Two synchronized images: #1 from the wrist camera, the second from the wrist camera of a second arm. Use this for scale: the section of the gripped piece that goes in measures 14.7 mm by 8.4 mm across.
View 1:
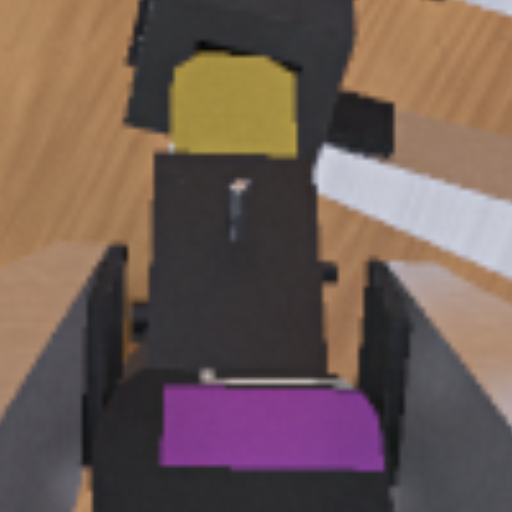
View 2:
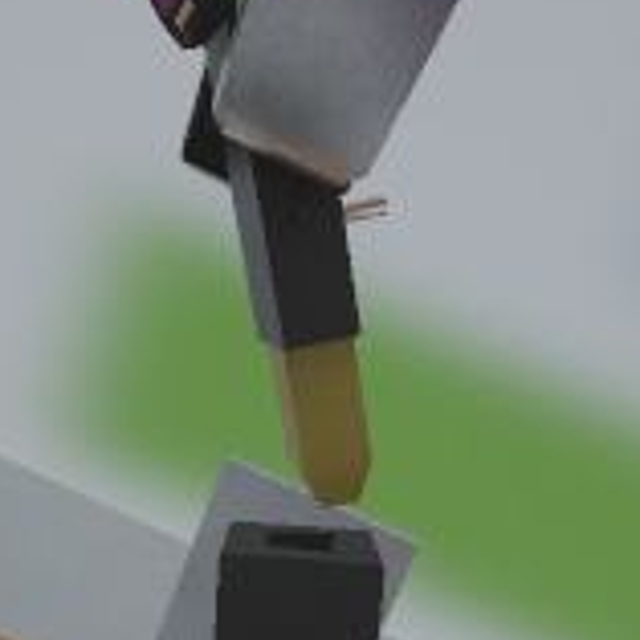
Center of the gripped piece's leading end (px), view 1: [231, 69]
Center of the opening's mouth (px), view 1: [237, 82]
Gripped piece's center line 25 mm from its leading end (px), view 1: [232, 207]
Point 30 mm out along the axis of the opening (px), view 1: [229, 191]
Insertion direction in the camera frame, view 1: [0.02, -0.55, 0.84]
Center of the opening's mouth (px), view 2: [301, 540]
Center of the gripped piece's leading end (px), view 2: [334, 499]
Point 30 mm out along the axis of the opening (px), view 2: [319, 300]
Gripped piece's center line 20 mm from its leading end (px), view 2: [308, 344]
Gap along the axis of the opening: 0.005 m
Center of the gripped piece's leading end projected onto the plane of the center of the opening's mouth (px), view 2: [330, 540]
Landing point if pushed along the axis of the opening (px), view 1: [232, 52]

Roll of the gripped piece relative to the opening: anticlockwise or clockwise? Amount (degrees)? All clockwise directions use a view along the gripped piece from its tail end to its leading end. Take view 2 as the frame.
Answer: 11° anticlockwise

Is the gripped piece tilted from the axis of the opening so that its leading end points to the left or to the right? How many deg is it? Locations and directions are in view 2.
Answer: 14° right

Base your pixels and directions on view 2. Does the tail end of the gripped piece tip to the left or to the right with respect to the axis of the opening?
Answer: Left

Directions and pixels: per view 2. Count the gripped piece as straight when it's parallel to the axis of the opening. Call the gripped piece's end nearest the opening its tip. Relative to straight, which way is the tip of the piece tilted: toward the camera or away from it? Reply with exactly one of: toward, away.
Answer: away

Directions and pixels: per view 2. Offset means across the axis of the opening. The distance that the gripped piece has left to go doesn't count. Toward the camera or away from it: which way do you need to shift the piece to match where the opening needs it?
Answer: Toward
